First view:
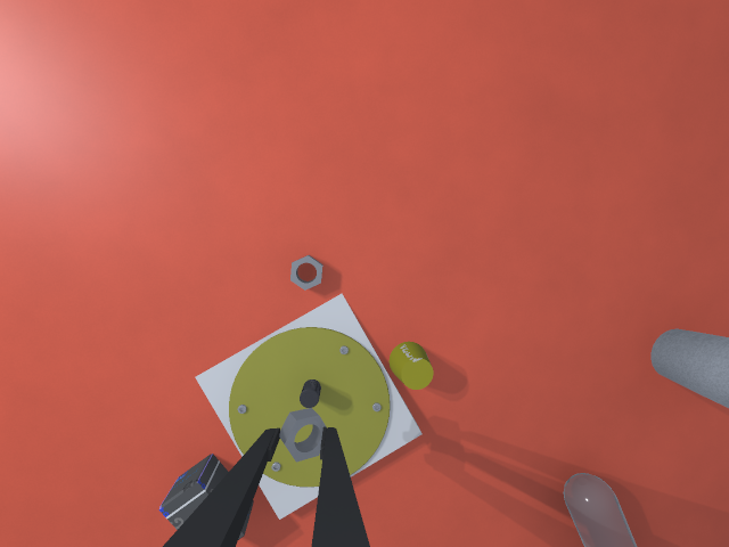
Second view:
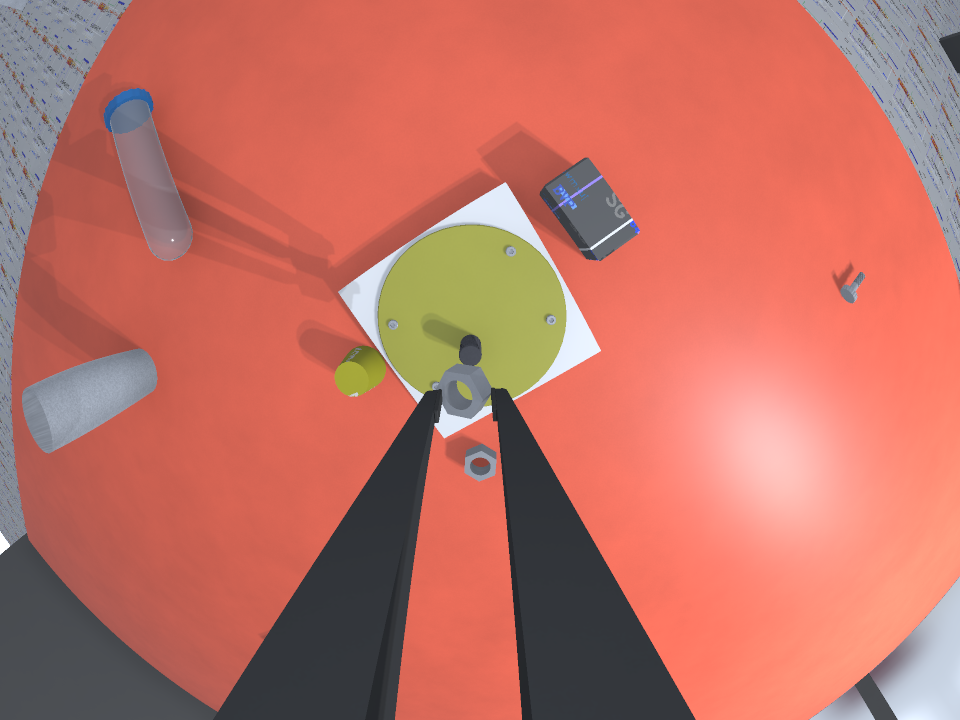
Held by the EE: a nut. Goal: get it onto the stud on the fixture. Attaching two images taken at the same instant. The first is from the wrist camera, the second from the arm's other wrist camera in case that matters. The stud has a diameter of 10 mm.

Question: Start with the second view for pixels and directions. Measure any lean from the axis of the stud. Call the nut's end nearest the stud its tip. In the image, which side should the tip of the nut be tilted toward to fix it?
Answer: Left
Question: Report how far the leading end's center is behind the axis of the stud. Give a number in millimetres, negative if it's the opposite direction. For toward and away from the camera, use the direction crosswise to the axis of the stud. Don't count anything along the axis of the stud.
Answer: -0.2
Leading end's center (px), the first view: [300, 429]
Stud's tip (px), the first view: [309, 398]
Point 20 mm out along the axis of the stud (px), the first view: [304, 415]
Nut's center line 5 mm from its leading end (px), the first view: [304, 434]
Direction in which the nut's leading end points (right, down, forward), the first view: [-0.50, -0.03, 0.86]
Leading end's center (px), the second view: [469, 386]
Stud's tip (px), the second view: [470, 356]
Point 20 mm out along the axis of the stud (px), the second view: [469, 373]
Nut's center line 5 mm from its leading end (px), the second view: [463, 391]
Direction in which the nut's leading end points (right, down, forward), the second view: [0.45, -0.32, 0.84]
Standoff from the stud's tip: 32.4 mm
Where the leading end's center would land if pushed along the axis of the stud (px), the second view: [470, 355]
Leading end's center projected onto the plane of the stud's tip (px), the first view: [308, 399]
